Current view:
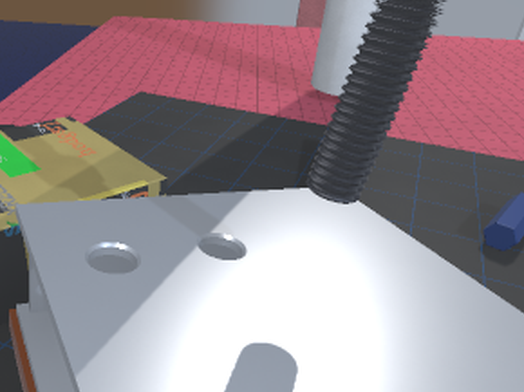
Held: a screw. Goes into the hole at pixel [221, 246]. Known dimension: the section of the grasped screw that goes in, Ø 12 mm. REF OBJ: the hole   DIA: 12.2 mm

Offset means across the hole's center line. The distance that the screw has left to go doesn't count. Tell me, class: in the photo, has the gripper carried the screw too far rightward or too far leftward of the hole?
It has carried it too far rightward.

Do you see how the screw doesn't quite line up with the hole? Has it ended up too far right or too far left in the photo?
It's ended up too far right.

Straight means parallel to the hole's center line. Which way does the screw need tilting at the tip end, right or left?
Right

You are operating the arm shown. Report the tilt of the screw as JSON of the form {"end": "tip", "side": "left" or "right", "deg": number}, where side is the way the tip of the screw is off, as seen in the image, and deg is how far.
{"end": "tip", "side": "left", "deg": 2.7}

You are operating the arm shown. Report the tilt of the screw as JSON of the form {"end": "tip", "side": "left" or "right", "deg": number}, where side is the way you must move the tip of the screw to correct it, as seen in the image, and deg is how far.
{"end": "tip", "side": "right", "deg": 2.7}

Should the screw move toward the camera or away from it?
away

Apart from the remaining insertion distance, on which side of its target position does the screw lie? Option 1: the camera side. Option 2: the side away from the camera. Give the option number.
1

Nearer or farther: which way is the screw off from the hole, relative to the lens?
Nearer
